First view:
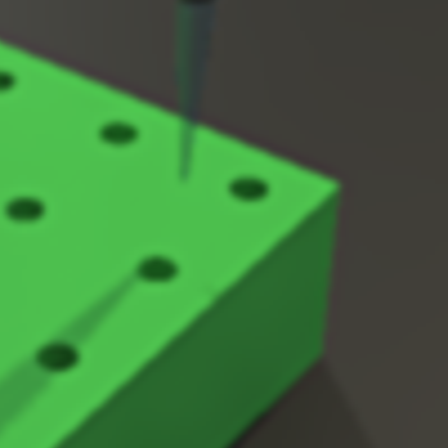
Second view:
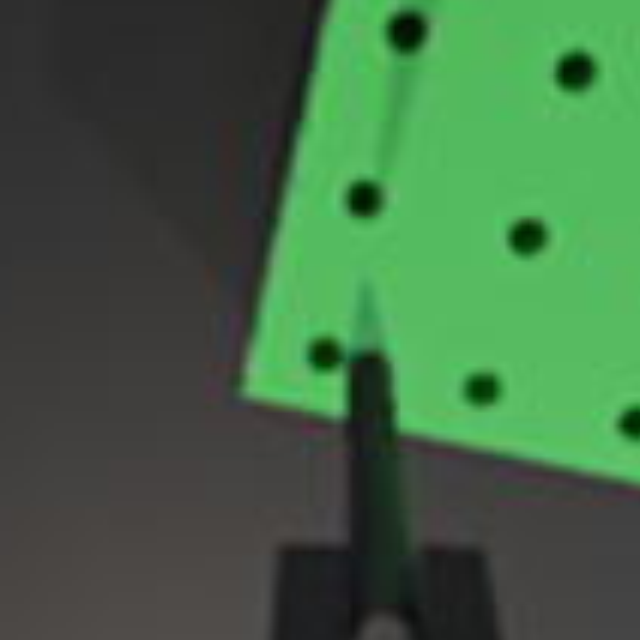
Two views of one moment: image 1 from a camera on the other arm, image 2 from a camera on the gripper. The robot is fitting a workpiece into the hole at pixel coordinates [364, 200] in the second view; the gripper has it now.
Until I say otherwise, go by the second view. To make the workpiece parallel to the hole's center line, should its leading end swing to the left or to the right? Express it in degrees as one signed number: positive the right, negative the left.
0
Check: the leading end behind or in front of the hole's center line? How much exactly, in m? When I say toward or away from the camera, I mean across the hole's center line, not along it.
0.0103 m behind
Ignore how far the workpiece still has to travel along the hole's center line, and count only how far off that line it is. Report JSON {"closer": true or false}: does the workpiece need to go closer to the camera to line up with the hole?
{"closer": true}
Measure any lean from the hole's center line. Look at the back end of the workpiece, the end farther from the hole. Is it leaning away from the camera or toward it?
Away
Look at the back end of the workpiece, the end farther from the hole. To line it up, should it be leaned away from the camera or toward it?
Toward it
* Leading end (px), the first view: (184, 180)
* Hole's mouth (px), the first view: (157, 269)
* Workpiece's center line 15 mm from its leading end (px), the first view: (189, 97)
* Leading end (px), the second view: (365, 285)
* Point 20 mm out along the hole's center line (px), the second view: (367, 236)
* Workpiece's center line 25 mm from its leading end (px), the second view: (368, 348)
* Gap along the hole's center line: 0.0096 m
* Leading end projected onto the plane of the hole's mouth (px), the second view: (363, 266)
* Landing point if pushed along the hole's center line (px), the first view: (181, 231)
